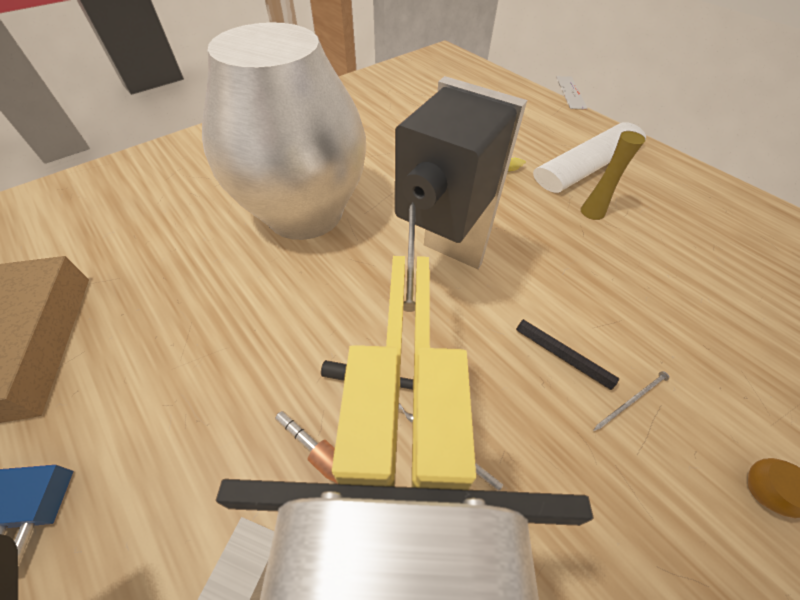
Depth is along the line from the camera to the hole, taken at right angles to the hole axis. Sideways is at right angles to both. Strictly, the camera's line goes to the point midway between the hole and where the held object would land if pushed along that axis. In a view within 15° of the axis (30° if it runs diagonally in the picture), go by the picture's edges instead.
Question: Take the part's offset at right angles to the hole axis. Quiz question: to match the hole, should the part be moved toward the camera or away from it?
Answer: Toward it

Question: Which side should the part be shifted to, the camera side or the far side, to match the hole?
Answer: The camera side, 1.5 mm.

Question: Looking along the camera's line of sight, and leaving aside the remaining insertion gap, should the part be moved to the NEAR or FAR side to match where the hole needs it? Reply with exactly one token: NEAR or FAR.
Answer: NEAR

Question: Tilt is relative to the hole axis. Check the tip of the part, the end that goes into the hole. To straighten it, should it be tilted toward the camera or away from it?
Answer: Toward the camera

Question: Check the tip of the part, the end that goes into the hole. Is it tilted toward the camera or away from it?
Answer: Away from it

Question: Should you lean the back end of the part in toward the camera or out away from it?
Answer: away

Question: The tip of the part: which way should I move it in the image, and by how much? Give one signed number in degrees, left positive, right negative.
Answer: -24°

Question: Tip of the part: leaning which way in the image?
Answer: Left

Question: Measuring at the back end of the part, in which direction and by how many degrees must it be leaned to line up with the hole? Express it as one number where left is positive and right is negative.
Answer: +24°

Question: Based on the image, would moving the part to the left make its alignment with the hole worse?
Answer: No
